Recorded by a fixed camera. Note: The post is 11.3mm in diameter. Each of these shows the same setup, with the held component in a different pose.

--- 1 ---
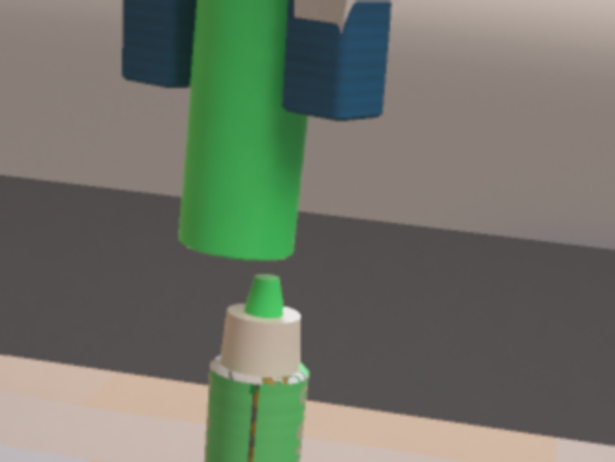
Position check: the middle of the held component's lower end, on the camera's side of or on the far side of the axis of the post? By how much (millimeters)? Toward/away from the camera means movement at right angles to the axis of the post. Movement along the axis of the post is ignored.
0.3 mm to the far side
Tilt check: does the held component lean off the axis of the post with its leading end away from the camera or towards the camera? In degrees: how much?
0°
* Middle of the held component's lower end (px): [235, 246]
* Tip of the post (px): [266, 277]

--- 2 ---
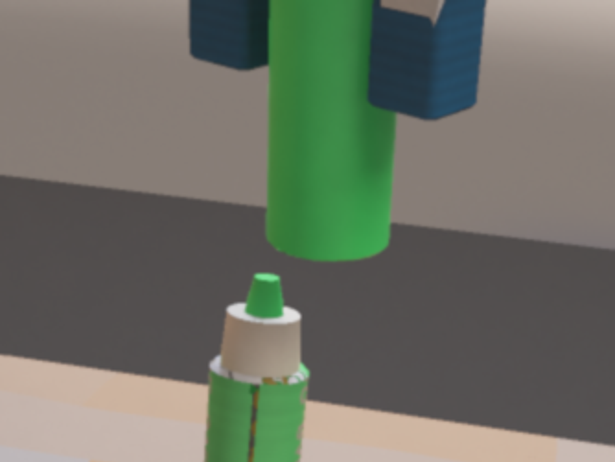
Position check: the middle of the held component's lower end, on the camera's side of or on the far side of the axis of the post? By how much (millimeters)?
12.1 mm to the camera's side
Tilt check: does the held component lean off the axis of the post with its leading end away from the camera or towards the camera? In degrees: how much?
9° away
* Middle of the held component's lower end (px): [327, 239]
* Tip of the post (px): [266, 277]

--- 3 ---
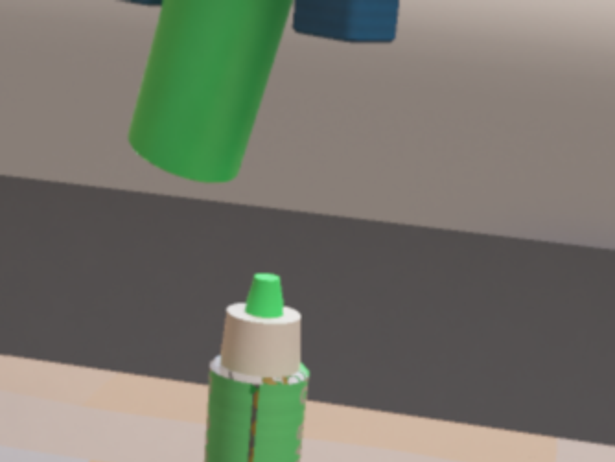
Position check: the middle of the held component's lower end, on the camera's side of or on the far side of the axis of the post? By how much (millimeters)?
6.7 mm to the far side
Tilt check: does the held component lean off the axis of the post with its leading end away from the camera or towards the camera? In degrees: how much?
13° away
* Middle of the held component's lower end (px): [183, 155]
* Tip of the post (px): [266, 277]

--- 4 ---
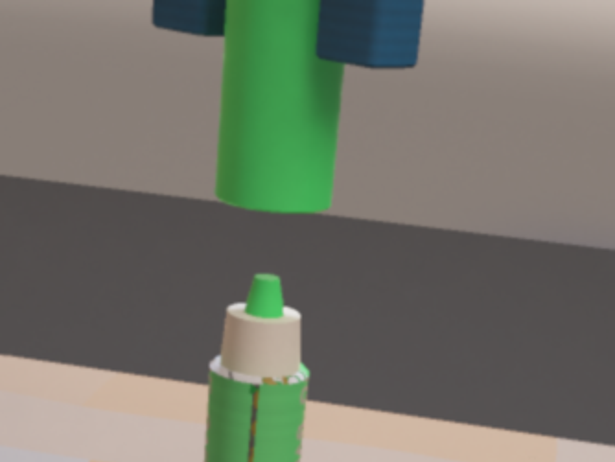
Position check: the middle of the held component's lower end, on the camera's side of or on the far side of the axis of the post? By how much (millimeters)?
0.0 mm
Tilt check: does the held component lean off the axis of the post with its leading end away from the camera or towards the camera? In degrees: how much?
0°
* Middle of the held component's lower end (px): [272, 201]
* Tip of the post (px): [266, 277]

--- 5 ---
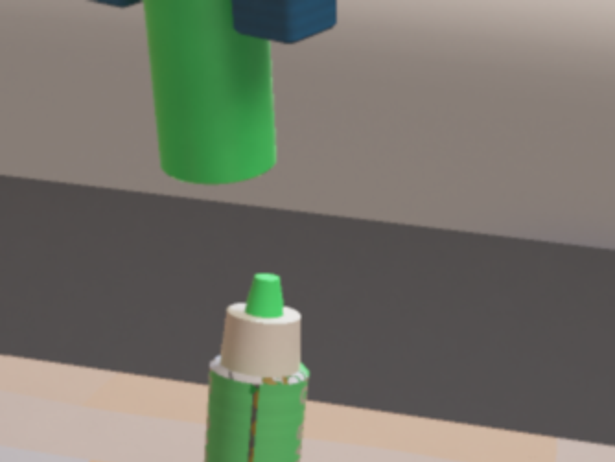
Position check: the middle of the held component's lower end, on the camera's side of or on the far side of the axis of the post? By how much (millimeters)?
3.8 mm to the far side
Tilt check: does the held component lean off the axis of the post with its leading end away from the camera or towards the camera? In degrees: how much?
11° away
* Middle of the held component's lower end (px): [218, 163]
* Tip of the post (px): [266, 277]

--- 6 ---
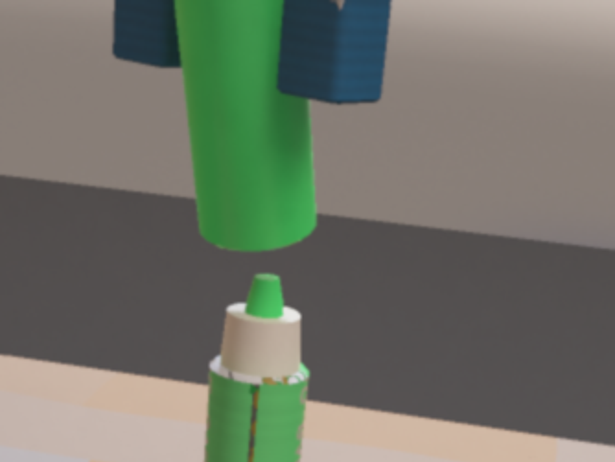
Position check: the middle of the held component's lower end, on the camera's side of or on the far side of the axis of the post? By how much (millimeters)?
2.0 mm to the camera's side
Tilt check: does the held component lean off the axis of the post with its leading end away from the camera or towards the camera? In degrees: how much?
13° away
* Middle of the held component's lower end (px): [257, 226]
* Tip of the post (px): [266, 277]
